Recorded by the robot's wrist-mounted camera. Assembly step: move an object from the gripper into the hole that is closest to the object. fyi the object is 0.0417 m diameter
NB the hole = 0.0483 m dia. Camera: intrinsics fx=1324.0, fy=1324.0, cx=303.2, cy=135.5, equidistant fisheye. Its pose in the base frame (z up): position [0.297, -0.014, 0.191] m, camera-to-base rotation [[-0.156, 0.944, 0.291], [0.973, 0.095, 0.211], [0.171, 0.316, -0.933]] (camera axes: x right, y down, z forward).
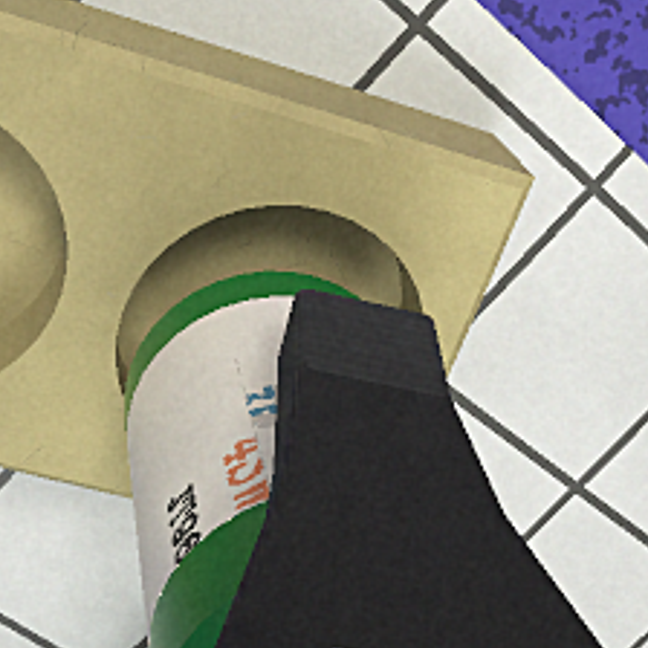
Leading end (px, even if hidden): (263, 392)
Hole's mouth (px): (272, 351)
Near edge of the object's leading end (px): (229, 284)
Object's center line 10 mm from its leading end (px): (273, 426)
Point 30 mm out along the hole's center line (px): (306, 454)
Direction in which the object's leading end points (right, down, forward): [-0.17, -0.32, 0.93]
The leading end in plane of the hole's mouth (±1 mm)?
No
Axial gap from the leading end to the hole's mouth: 7.7 mm
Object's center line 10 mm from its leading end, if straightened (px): (273, 426)
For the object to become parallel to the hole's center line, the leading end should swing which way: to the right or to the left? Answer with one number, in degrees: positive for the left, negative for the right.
0.2
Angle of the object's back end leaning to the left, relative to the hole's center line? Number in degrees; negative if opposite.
0.2
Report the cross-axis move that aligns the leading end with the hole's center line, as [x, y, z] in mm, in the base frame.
[-3.1, 2.1, 0.0]
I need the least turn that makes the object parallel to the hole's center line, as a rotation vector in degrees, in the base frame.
[0, 0, 0]
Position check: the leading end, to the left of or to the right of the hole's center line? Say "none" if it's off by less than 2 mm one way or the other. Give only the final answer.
Left
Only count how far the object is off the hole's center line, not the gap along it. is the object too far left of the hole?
yes
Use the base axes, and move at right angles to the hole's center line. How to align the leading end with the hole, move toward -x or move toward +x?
-x
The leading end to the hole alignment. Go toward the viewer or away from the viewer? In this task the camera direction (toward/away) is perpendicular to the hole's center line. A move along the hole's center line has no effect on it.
Toward
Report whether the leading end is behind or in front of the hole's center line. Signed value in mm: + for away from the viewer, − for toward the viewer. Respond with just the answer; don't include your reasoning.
2.1
